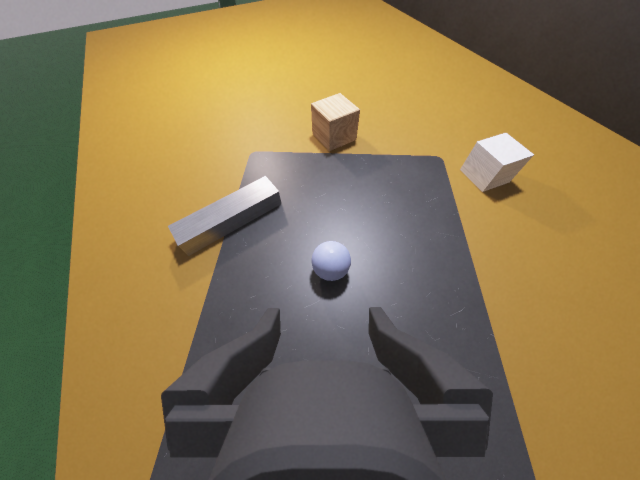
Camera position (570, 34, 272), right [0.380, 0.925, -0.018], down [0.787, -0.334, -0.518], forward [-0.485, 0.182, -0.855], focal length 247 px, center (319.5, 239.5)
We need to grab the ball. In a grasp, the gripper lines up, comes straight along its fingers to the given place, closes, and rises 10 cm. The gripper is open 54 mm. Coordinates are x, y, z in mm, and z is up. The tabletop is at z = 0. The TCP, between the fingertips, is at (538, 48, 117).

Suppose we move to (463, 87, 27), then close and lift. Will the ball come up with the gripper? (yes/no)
yes

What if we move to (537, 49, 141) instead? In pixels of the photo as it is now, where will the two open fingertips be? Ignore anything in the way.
(274, 308) and (376, 307)

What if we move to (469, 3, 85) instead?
(210, 273) and (275, 272)
